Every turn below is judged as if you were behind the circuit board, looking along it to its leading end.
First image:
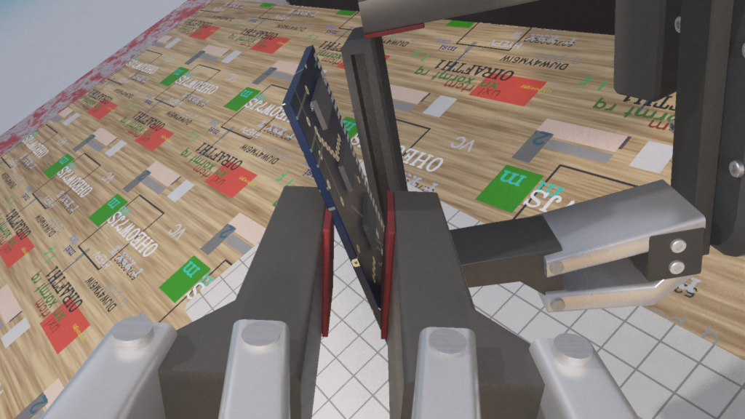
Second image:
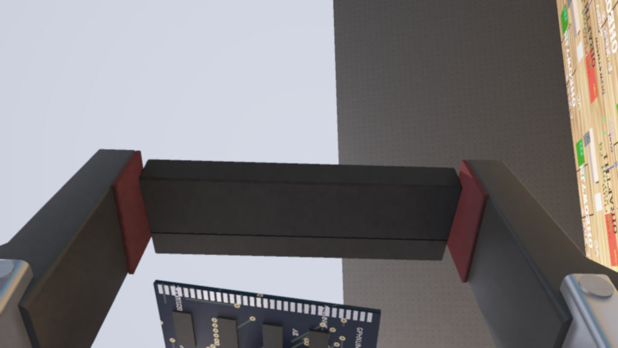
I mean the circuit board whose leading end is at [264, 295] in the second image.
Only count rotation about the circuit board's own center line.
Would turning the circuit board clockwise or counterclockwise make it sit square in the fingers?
clockwise
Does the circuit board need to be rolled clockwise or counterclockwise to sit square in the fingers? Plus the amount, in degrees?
clockwise, 22.1°
